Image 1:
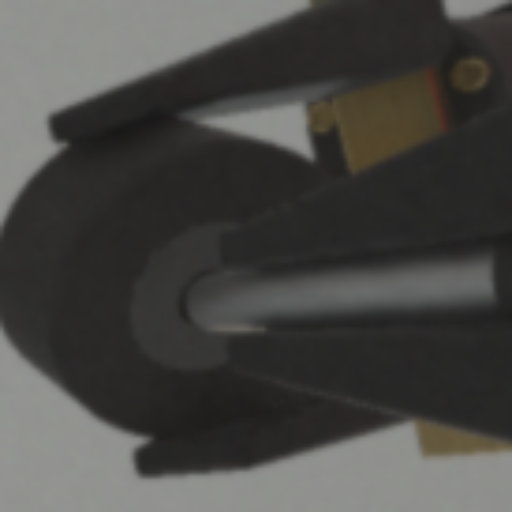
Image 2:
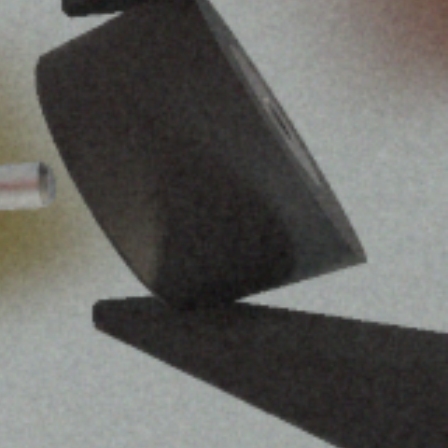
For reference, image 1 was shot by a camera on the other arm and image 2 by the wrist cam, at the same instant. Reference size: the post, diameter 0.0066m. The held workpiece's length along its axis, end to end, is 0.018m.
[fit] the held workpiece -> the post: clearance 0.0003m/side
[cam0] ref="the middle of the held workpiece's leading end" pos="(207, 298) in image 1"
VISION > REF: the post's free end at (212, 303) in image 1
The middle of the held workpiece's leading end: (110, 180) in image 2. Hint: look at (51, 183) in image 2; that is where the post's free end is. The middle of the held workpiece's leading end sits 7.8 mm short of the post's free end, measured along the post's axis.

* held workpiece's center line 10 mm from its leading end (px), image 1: (162, 275)
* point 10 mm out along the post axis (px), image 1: (168, 306)
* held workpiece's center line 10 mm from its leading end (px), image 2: (195, 146)
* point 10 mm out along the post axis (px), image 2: (135, 177)
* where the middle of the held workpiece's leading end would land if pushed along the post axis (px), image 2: (44, 185)
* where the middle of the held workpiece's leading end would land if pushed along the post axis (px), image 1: (243, 295)

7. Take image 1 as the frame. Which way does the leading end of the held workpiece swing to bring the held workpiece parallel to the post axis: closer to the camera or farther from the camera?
closer

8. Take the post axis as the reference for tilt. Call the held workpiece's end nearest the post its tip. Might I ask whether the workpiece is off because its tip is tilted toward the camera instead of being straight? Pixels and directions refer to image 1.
No

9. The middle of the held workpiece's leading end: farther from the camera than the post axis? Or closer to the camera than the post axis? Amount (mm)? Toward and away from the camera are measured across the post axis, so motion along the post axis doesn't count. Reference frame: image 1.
3.5 mm farther

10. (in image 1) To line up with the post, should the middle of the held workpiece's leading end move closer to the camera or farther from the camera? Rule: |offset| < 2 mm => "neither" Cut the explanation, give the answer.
closer

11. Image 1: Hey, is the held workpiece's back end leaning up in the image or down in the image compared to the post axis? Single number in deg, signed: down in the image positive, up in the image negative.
-20

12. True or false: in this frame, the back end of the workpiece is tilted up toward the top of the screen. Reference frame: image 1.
True

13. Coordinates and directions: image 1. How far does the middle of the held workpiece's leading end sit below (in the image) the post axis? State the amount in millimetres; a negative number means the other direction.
-0.6

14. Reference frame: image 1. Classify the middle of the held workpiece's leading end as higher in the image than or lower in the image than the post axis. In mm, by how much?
0.6 mm higher

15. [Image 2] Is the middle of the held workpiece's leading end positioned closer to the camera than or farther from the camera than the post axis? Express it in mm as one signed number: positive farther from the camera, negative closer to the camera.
-3.5

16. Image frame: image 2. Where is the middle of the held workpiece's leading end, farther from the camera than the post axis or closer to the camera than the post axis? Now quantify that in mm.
3.5 mm closer
